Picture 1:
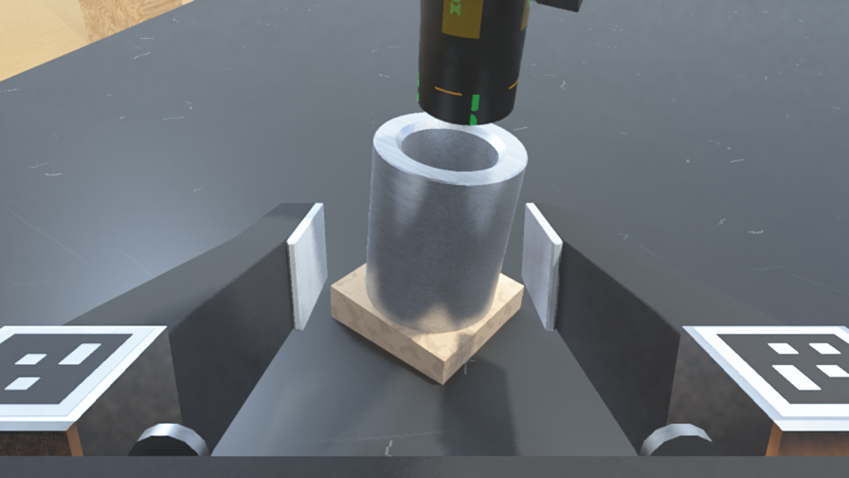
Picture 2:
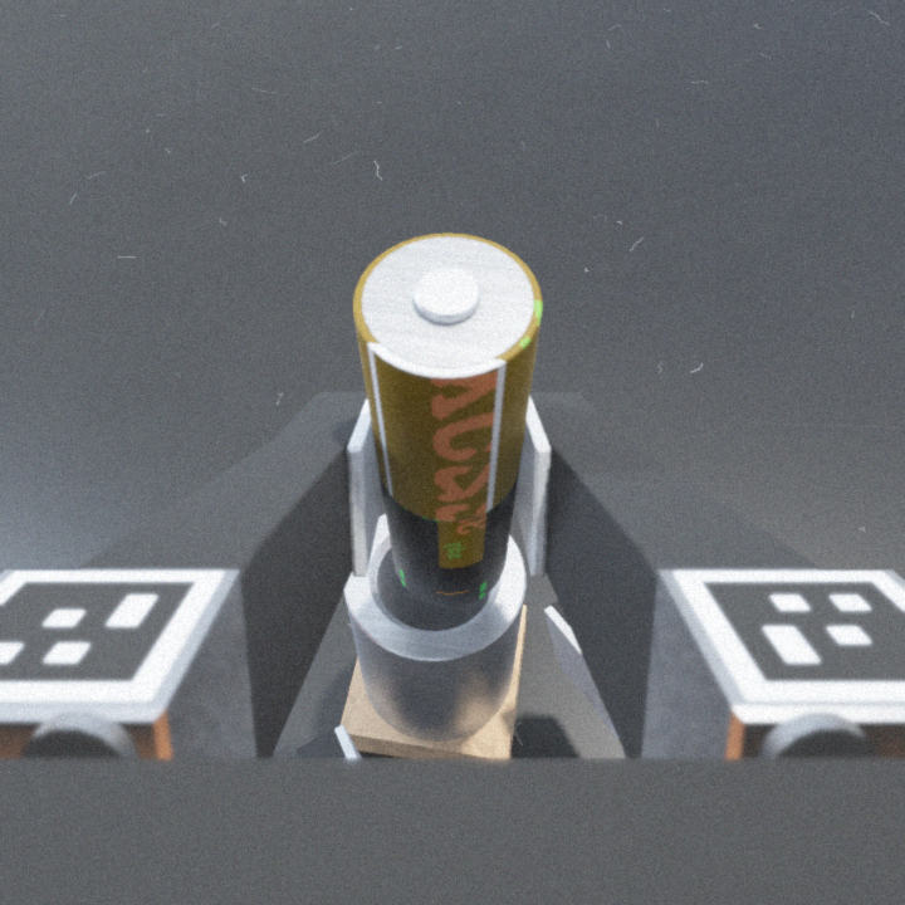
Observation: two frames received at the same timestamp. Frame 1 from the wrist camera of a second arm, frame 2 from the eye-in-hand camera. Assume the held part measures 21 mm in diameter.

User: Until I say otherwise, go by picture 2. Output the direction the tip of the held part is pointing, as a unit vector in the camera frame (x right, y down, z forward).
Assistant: [0.00, 0.52, 0.85]

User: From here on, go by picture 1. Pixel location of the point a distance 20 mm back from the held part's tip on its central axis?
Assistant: (474, 7)

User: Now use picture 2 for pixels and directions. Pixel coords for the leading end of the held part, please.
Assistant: (449, 553)

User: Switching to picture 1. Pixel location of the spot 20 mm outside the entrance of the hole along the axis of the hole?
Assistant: (463, 59)

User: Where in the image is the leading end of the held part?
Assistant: (465, 101)

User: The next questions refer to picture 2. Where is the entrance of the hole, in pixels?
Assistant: (434, 573)

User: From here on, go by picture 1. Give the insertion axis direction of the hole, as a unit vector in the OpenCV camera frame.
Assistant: [-0.11, 0.80, 0.58]

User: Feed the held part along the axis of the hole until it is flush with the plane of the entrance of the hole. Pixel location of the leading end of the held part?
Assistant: (457, 151)

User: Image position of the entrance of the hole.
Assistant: (451, 143)

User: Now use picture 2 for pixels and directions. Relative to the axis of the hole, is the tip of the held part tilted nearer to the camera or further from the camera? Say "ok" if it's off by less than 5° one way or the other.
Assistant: further

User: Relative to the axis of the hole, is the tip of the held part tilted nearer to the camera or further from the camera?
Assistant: further

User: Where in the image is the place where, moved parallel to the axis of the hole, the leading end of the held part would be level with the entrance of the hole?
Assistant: (449, 585)

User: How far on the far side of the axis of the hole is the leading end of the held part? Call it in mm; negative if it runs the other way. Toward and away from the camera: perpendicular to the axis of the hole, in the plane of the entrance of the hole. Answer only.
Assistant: -2.7

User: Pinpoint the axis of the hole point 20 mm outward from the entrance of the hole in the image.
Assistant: (433, 517)

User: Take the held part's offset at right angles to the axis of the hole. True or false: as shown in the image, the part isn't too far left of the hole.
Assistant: True

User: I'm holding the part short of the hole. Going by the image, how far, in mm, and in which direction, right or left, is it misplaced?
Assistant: 2.9 mm, right
